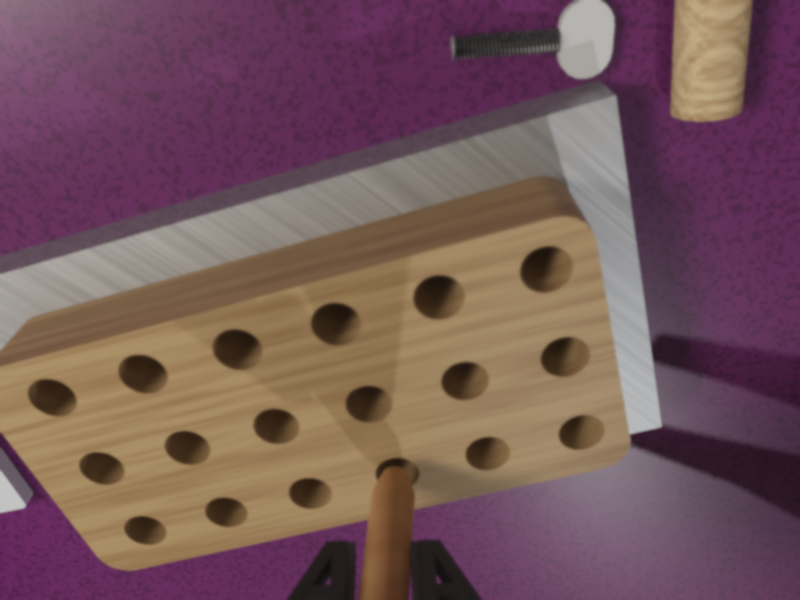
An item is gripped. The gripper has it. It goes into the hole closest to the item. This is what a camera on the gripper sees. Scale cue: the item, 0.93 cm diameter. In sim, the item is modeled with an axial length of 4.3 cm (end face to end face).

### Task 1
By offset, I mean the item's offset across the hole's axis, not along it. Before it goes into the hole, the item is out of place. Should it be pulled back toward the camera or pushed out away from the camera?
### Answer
Pushed out
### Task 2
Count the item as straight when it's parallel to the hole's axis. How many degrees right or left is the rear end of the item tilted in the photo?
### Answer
4° left.
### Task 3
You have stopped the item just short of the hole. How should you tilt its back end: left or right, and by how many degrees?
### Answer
Right, 4°
